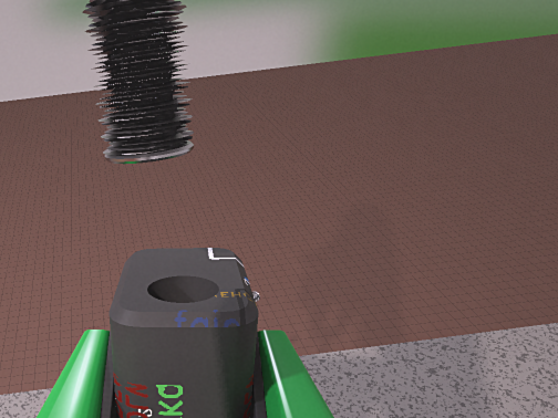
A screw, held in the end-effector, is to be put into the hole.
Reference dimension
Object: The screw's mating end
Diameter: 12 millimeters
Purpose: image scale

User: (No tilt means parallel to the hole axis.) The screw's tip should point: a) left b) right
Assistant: a
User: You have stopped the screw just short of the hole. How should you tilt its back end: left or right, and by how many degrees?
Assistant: Right, 4°
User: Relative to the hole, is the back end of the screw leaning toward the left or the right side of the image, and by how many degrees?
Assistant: Toward the left side, 4 degrees
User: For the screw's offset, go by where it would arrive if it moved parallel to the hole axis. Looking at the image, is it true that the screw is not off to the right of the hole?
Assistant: Yes
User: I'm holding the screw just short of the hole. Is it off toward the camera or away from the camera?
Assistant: It's off toward the camera.
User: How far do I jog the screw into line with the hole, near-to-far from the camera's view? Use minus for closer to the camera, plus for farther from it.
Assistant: +14 mm
